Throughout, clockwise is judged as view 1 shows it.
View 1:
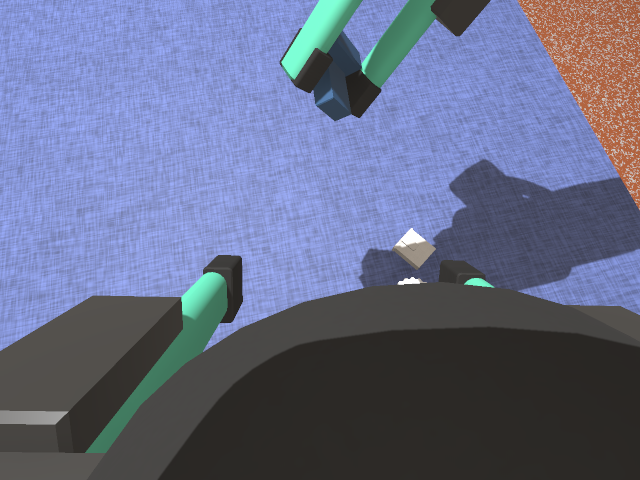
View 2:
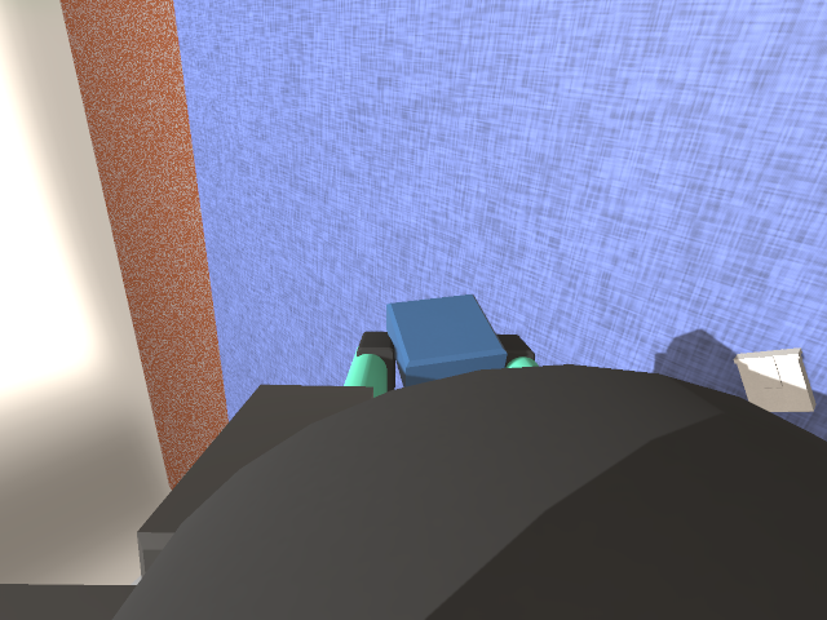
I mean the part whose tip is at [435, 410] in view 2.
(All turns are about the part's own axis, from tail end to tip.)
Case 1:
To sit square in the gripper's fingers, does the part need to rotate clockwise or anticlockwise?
anticlockwise

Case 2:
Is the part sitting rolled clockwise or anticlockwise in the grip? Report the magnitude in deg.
clockwise, 13 degrees
